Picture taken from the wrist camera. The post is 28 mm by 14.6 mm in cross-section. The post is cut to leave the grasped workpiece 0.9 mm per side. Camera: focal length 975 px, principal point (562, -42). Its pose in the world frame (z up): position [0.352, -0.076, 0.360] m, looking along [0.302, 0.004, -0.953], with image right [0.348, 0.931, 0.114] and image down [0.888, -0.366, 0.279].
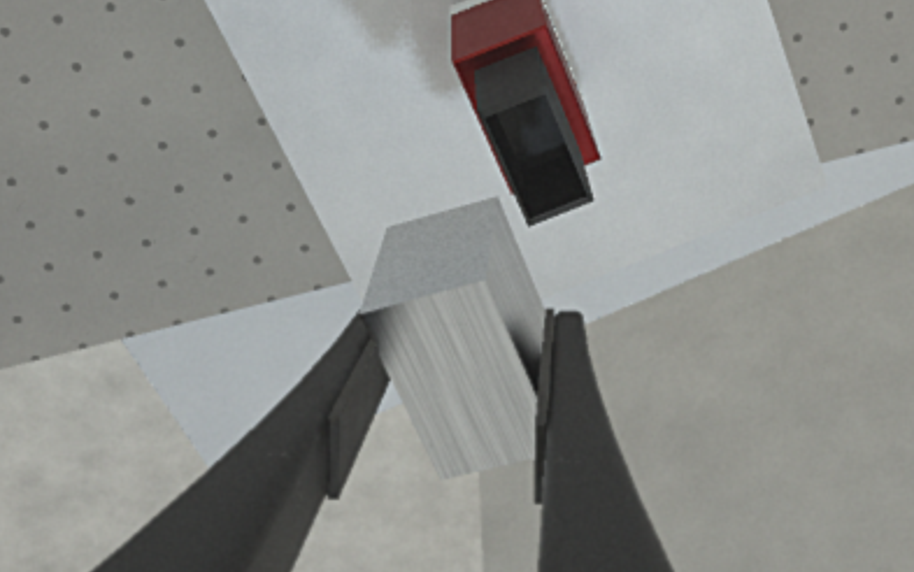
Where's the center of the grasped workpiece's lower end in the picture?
(477, 290)
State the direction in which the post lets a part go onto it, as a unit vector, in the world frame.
[0.00, 0.00, -1.00]
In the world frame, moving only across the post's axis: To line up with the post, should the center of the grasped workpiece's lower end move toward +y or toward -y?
+y
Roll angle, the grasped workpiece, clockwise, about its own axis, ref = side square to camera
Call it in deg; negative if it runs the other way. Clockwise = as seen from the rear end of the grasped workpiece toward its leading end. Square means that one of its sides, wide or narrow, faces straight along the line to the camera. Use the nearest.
-28
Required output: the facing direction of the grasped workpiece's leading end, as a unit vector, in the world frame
[-0.01, 0.15, -0.99]
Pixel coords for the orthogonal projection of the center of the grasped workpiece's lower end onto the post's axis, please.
(555, 253)
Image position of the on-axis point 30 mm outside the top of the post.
(552, 240)
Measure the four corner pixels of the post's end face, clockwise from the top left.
(477, 112), (546, 85), (594, 201), (528, 227)
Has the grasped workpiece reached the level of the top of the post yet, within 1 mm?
no
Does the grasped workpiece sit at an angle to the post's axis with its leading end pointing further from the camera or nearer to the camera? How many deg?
3° nearer
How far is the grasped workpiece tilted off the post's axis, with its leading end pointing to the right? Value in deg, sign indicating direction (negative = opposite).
8
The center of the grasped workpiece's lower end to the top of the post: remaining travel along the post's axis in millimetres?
33.7 mm
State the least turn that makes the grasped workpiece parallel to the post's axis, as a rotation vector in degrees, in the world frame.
[-8, 0, 0]
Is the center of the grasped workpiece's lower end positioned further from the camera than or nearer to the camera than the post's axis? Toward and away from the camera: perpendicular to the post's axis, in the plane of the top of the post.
further
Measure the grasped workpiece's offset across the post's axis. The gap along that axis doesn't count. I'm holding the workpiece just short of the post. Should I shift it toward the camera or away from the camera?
I should shift it toward the camera.
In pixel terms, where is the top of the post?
(537, 157)
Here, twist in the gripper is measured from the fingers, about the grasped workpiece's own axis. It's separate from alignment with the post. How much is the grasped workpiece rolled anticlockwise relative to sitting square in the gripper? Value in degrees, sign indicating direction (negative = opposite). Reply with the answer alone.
19
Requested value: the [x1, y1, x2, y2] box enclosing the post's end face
[477, 85, 594, 227]
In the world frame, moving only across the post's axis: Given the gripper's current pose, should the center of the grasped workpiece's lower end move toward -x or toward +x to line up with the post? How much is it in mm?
1.1 mm -x
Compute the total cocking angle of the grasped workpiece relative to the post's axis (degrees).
8
